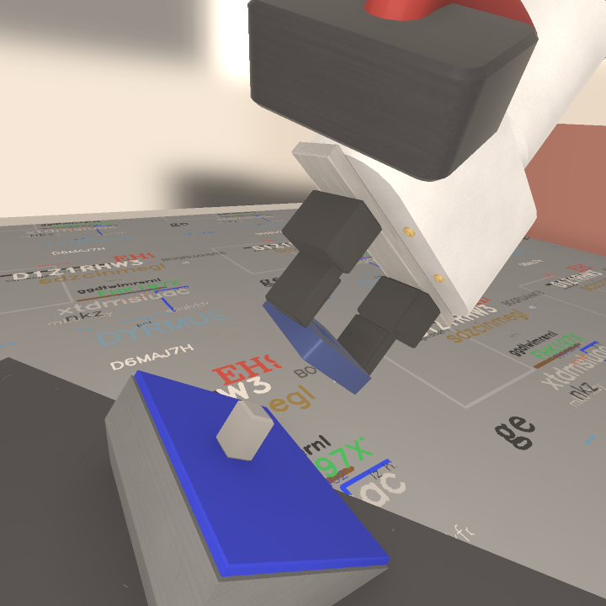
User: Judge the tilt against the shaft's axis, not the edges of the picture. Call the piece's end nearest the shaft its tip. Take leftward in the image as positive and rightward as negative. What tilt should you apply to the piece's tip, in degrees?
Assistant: -12°
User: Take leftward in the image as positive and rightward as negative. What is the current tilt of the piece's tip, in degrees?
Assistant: 12°
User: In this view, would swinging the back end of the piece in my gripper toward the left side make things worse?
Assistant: No
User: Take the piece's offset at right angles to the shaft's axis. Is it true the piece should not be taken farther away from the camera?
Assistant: No
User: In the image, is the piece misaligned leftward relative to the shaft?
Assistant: No
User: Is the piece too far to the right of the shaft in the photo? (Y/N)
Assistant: Y
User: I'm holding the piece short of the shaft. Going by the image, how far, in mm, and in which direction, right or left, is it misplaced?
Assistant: 5.0 mm, right
